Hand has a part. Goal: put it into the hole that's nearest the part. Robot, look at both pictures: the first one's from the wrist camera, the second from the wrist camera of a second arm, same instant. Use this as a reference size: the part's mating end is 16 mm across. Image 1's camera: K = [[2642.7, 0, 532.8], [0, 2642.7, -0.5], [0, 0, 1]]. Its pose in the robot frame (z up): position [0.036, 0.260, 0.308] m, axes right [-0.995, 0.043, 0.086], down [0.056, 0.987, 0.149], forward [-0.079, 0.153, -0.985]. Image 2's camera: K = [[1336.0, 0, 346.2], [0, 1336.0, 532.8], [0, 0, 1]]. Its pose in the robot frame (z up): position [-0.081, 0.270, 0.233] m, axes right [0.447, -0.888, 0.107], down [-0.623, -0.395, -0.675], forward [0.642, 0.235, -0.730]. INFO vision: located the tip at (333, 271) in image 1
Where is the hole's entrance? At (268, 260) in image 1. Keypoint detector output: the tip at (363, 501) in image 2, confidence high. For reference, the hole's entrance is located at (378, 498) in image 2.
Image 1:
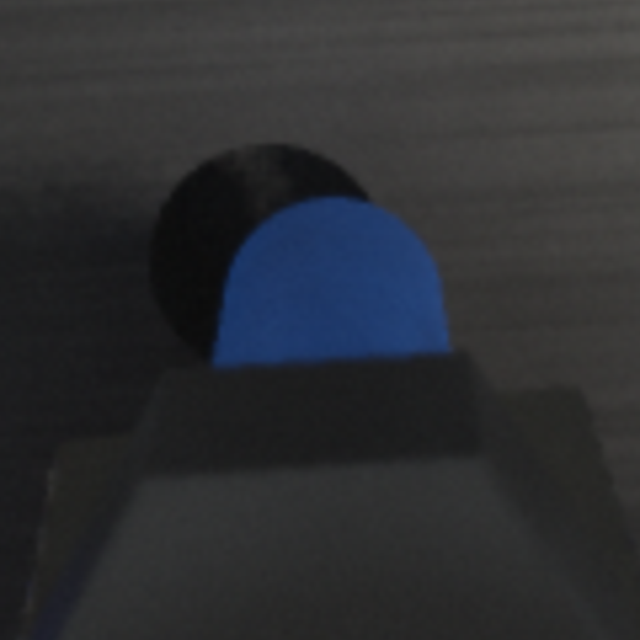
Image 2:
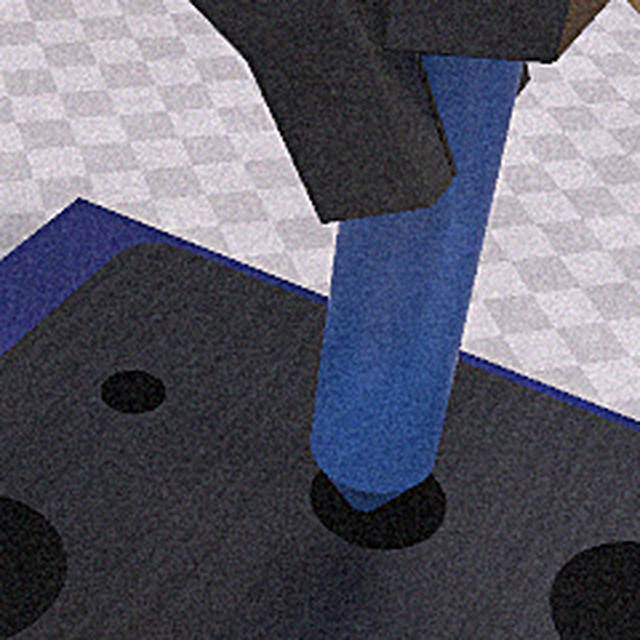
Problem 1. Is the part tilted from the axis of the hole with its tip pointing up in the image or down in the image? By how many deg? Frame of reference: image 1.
0.0°

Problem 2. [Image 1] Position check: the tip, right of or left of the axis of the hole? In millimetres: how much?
right, 5.1 mm

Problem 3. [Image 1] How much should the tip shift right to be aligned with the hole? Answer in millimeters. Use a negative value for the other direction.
-5.1

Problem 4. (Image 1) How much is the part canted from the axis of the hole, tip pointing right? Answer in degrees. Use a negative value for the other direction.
+0.8

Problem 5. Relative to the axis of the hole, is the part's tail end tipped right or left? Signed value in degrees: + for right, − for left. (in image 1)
-0.8
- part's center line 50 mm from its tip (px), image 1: (332, 483)
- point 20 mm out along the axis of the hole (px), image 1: (265, 329)
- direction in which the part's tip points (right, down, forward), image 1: [-0.07, -0.15, 0.99]
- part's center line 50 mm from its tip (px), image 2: (422, 166)
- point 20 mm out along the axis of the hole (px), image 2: (398, 387)
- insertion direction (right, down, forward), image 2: [-0.11, 0.68, 0.73]
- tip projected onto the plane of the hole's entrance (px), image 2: (360, 521)
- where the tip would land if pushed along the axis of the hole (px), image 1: (333, 259)
